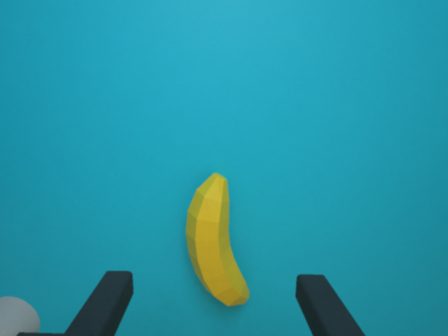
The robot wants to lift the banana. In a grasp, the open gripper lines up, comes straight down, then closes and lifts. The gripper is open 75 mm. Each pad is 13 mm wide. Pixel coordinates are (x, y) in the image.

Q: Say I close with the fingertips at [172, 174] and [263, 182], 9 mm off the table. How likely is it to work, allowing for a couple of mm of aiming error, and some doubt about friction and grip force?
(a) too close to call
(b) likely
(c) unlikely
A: c
